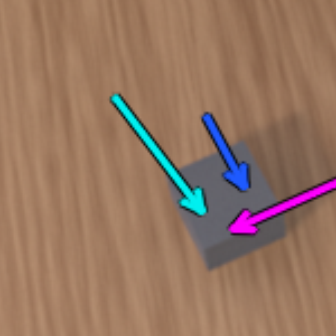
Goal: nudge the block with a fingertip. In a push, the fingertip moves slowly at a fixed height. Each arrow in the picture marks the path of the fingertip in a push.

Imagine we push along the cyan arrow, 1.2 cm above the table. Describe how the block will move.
It slides, and turns counterclockwise by about 45° (seen from above).
